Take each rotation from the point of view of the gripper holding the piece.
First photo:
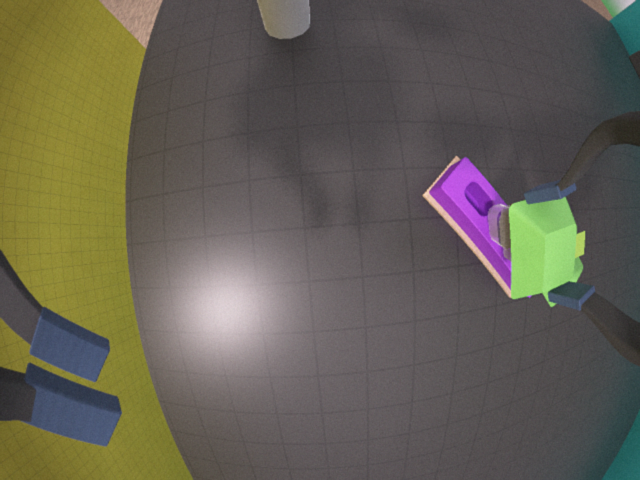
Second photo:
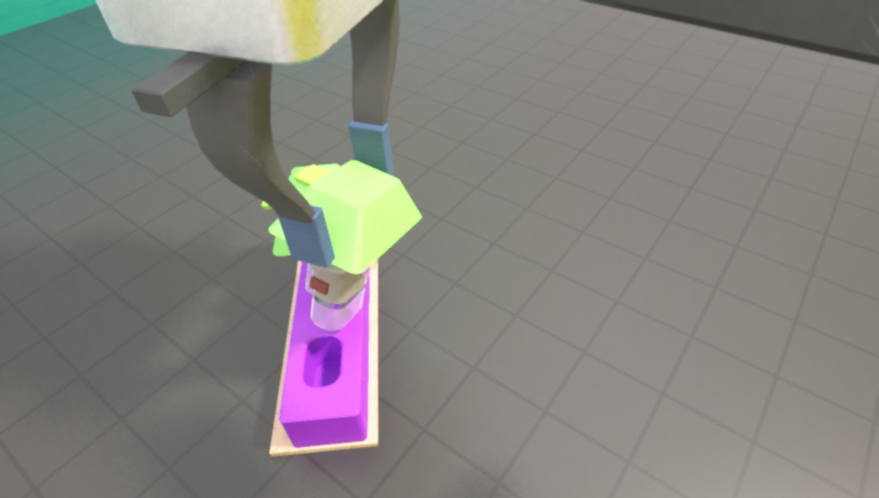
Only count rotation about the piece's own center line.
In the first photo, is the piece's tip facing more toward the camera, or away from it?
away
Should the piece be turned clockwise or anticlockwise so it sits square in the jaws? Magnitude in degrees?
7° anticlockwise
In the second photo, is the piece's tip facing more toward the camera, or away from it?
away
